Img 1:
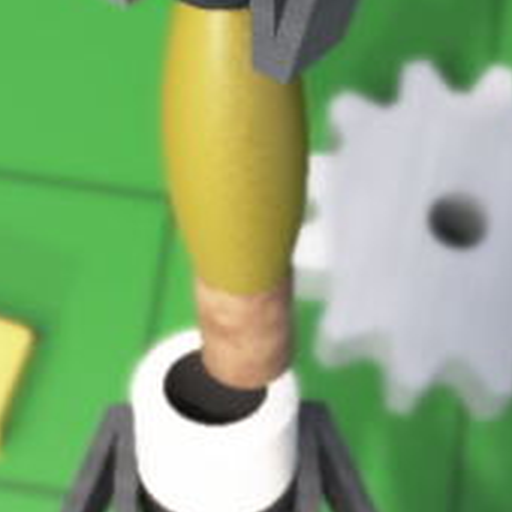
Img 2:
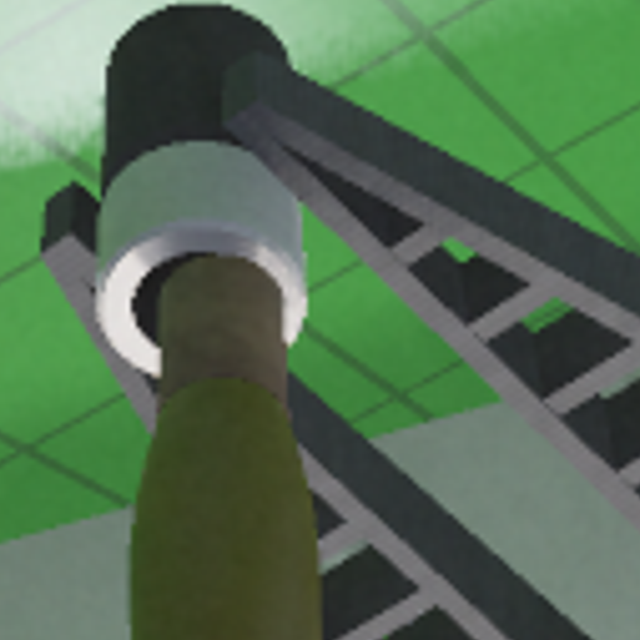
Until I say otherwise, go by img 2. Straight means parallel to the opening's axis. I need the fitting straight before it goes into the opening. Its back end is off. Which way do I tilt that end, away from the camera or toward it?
Toward the camera.

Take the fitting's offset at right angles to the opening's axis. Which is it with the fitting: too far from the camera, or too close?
Too close to the camera, 2.3 mm.

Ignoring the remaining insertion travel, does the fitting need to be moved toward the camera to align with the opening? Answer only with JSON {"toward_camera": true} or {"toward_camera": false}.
{"toward_camera": false}

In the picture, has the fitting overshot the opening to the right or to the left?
It has overshot to the right.

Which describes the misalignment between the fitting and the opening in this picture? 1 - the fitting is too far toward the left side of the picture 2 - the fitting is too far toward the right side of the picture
2

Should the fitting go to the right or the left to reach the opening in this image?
The left
